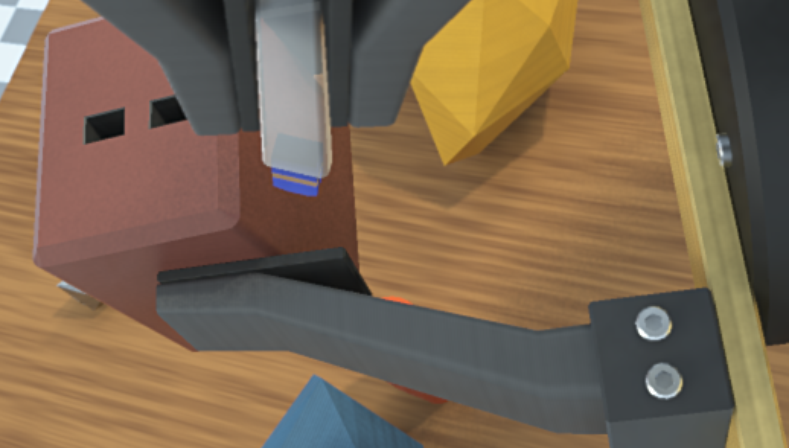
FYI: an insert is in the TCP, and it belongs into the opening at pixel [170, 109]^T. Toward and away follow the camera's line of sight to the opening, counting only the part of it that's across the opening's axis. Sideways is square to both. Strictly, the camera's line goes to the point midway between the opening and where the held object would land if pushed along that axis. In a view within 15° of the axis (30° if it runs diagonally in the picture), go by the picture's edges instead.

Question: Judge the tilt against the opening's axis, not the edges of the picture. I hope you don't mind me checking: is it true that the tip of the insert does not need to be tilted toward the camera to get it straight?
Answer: No
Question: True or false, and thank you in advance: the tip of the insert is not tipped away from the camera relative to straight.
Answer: False
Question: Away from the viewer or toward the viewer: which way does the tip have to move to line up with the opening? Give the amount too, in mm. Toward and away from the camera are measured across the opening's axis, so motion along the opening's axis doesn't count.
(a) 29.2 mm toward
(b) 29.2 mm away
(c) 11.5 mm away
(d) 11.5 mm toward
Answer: b
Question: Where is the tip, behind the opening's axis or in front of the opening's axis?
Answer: in front
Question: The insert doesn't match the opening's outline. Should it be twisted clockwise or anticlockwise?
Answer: anticlockwise
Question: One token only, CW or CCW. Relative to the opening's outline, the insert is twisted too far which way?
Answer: CW
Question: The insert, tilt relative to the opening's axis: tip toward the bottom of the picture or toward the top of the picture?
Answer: down
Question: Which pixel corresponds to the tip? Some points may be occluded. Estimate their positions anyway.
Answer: (298, 188)
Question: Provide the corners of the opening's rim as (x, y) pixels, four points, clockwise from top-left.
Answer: (150, 101), (190, 91), (190, 118), (150, 127)
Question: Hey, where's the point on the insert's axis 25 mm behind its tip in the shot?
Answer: (294, 109)
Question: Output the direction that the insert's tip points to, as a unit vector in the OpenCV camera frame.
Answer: [-0.01, 0.45, 0.89]
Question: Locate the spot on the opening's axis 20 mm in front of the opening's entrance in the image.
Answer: (103, 51)
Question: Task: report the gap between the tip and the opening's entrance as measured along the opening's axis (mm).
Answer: 3.9
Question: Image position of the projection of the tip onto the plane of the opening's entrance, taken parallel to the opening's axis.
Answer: (309, 198)
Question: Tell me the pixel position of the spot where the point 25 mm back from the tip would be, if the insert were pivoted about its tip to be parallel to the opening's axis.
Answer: (219, 115)
